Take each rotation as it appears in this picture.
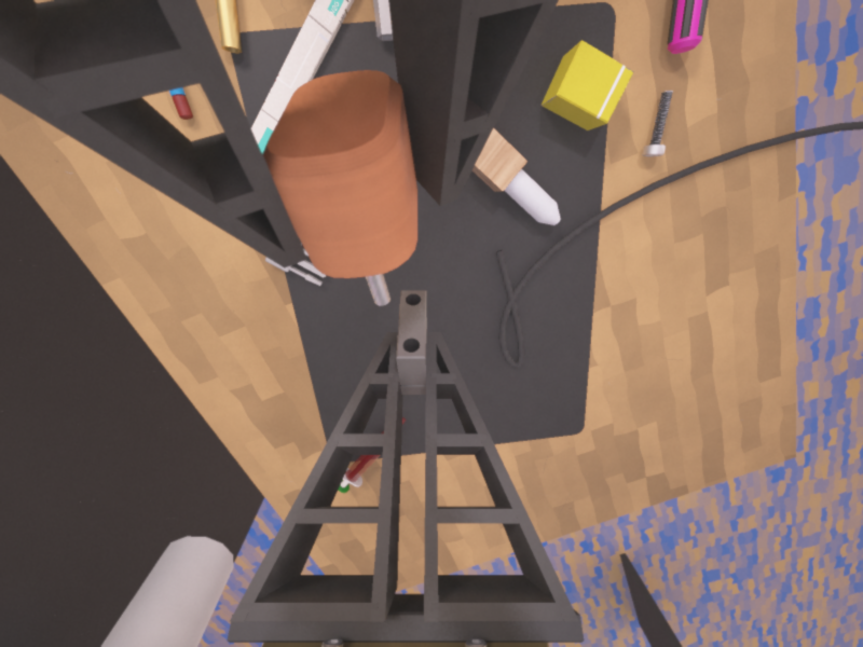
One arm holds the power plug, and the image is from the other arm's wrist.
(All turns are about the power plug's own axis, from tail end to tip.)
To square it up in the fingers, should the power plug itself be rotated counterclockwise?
Yes
